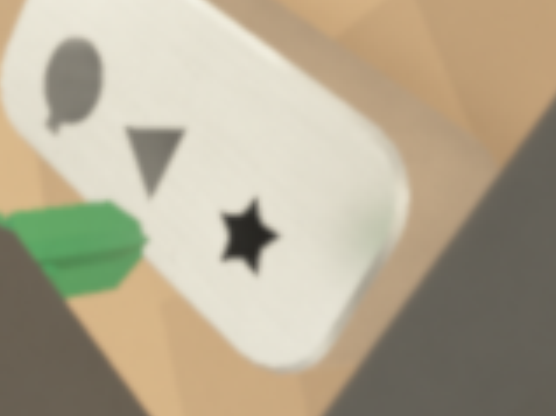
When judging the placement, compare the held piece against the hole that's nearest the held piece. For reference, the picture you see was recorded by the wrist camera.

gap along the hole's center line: 0.025 m
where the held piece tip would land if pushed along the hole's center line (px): (257, 239)
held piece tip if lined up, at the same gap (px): (127, 236)
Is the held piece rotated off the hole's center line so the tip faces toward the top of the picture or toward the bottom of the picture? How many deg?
6° up
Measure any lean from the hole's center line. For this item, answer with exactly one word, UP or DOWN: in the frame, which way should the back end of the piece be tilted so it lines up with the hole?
UP
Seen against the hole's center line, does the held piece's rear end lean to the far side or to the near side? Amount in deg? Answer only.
0°
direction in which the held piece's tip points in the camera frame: [0.78, -0.11, 0.62]
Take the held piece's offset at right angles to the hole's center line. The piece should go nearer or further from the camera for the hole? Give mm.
Further, 2 mm.
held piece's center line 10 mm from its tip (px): (83, 247)
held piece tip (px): (137, 239)
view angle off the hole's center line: 39°
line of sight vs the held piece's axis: 44°
